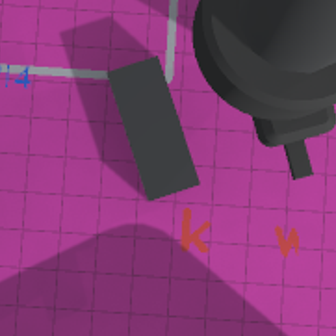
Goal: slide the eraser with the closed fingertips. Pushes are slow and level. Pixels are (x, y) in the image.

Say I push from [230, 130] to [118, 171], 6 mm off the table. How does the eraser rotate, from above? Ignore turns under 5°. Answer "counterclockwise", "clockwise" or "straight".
clockwise
